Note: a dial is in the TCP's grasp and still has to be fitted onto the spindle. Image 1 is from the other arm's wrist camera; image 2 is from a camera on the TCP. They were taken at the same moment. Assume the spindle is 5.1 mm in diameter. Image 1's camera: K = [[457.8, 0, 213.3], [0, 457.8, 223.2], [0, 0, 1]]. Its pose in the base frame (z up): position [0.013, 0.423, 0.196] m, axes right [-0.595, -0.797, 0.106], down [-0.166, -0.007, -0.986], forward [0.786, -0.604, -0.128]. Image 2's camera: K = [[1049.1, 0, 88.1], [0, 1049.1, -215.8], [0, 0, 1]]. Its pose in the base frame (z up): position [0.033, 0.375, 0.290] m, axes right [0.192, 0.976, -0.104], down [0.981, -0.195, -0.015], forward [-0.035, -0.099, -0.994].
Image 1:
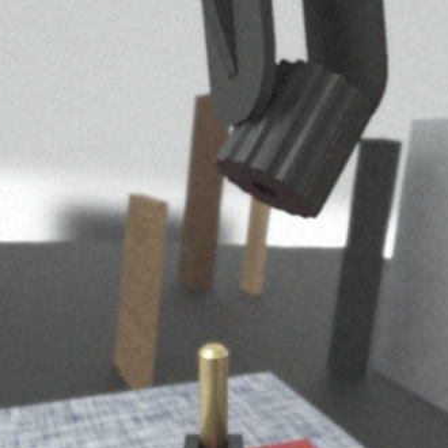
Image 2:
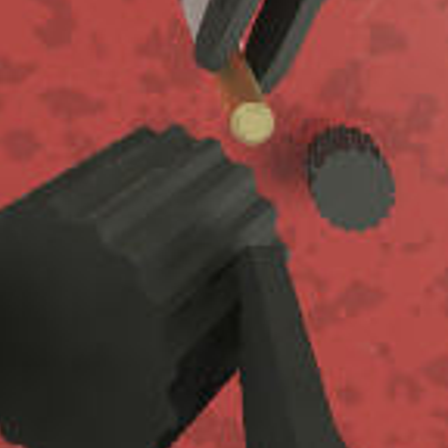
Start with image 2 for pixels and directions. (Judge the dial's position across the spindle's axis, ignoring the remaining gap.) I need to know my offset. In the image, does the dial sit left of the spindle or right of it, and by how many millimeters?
Left of it, 10.3 mm
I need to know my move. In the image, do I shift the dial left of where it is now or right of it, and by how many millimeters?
Right of it, 10.3 mm
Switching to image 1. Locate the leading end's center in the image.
[265, 190]
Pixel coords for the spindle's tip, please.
[213, 347]
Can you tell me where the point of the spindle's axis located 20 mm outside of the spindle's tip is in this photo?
[213, 235]
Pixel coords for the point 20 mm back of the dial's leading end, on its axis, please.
[316, 98]
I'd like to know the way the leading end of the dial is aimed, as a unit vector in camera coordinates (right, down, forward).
[-0.49, 0.86, -0.13]
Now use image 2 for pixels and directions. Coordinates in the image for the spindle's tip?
[253, 126]
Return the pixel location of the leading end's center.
[183, 239]
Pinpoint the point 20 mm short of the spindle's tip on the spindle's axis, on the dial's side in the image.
[283, 198]
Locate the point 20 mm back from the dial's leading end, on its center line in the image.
[57, 342]
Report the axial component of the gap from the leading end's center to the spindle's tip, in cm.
2.74 cm
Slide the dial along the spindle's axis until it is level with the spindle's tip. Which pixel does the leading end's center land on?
[164, 131]
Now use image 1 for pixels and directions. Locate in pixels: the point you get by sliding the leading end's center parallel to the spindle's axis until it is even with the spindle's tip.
[263, 336]
